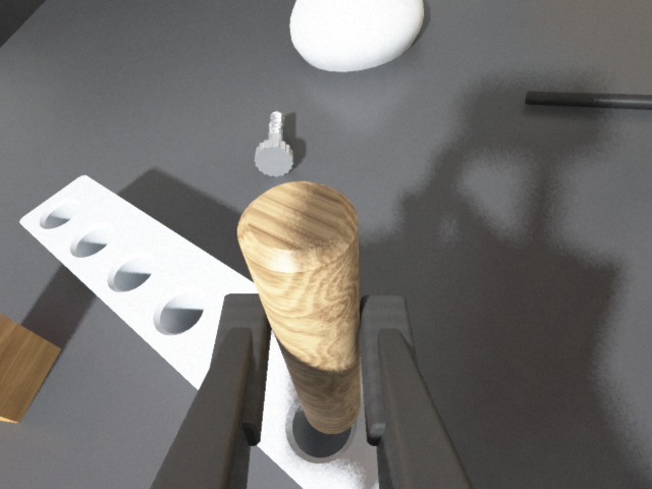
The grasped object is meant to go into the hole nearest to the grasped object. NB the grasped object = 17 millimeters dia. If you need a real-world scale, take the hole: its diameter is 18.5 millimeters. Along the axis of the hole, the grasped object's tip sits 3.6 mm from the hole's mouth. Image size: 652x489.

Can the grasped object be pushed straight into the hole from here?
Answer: No. Tilt the grasped object's rear end 6° left, pivoting on its tip. Move the grasped object 4.3 mm left and 3.7 mm down in the image. Then guide it straight in.
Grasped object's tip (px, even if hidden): [332, 405]
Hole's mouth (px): [320, 422]
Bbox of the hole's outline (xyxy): [291, 391, 350, 456]
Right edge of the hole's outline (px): [350, 421]
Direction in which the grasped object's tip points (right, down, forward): [0.07, 0.63, 0.77]
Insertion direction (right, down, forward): [0.18, 0.62, 0.77]
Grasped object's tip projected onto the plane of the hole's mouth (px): [334, 408]
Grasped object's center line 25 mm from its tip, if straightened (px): [315, 375]
